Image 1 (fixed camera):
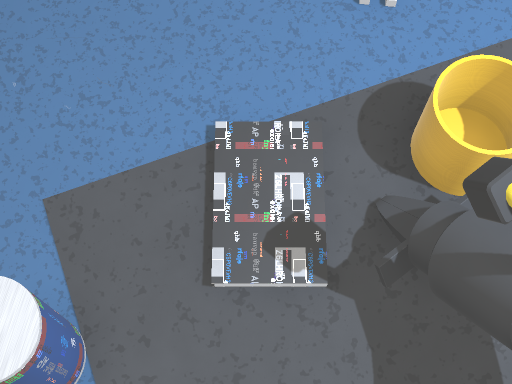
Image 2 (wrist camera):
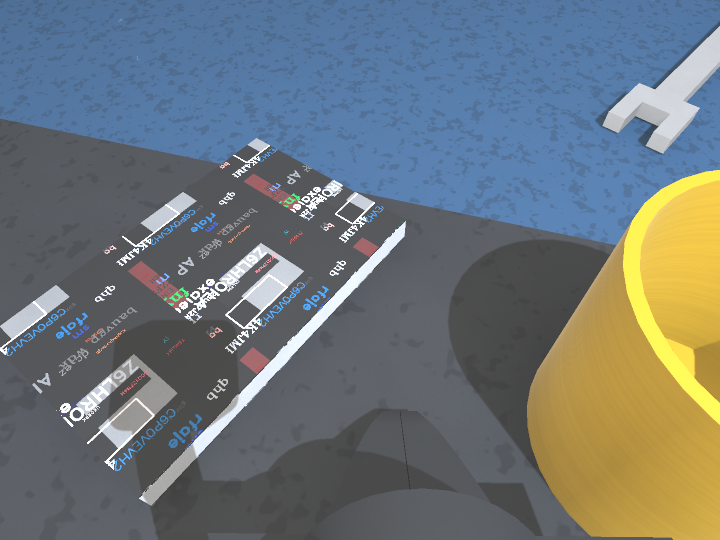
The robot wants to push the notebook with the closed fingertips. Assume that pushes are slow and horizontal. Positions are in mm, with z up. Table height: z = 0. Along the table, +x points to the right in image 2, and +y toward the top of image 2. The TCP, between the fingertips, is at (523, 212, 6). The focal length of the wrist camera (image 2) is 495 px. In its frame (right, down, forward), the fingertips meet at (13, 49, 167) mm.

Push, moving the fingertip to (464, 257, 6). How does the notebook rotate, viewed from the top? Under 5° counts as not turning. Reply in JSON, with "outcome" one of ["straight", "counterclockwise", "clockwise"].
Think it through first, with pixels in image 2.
The push goes from (399, 416) to (243, 306).
In image 2, it goes mostly left.
The center of mass is at (215, 281).
The push's line passes through the center of mass.
Pushing left, through the center of mass, slides it with almost no turn.
Answer: {"outcome": "straight"}

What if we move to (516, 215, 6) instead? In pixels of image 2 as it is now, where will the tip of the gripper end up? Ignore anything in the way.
(380, 408)
